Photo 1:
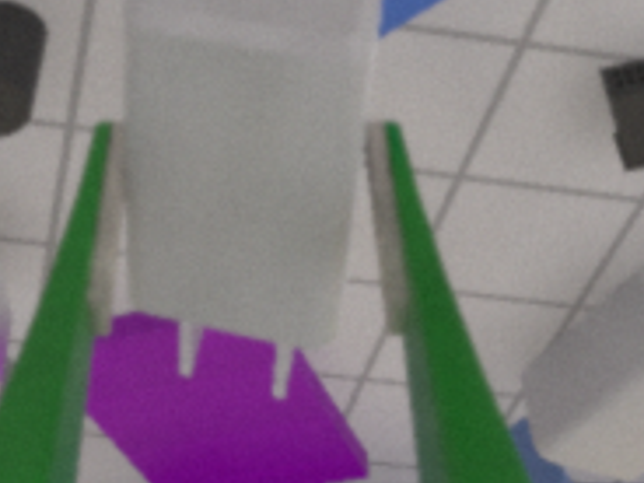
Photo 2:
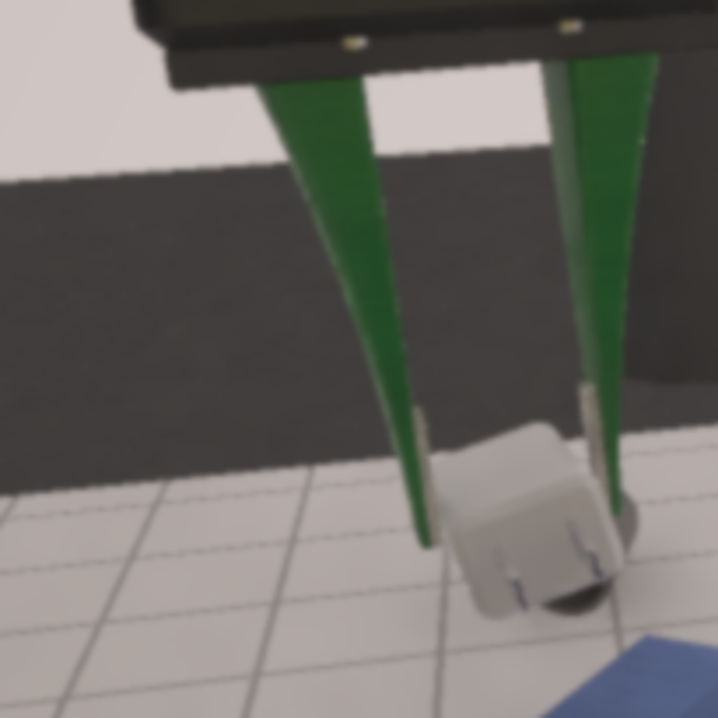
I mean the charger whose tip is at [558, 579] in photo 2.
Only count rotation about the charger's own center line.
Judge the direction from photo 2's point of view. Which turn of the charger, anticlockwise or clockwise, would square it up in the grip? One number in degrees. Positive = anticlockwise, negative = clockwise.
-12
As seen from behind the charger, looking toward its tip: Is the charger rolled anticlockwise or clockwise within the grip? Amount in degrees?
clockwise, 12°
